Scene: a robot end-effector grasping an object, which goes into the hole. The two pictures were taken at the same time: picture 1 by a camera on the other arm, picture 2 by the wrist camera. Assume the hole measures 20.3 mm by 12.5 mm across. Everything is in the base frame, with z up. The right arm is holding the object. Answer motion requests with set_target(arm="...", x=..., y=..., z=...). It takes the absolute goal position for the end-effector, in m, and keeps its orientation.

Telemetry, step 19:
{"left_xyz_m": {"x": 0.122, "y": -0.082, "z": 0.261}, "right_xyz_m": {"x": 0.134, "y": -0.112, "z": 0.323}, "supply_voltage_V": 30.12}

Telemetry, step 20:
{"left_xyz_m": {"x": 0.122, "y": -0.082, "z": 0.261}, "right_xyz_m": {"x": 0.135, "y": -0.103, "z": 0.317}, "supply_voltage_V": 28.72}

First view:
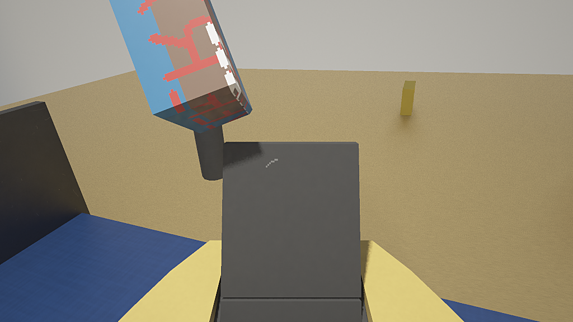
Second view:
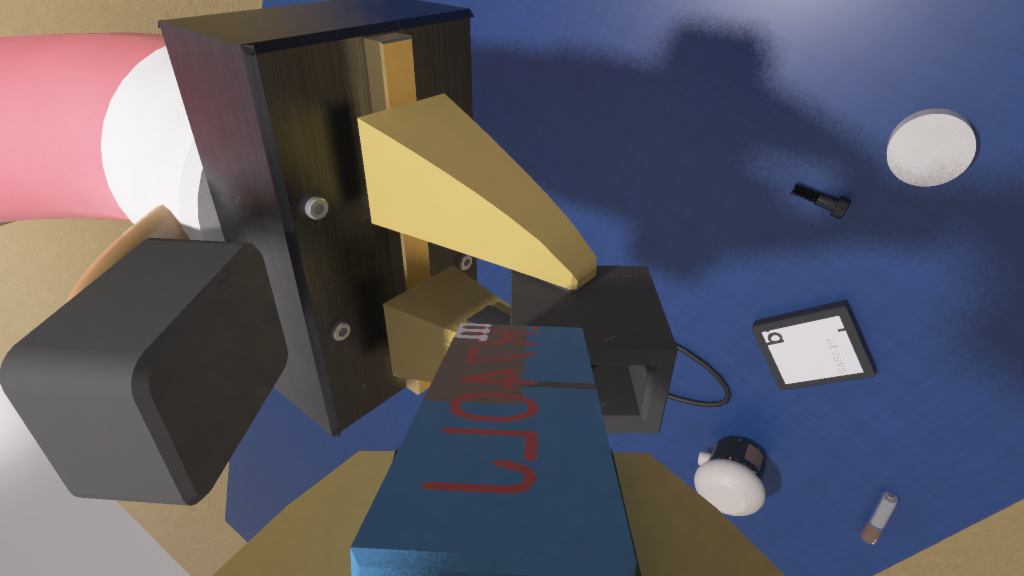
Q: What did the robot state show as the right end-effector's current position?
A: {"x": 0.135, "y": -0.103, "z": 0.317}
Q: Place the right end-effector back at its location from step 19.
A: set_target(arm="right", x=0.134, y=-0.112, z=0.323)
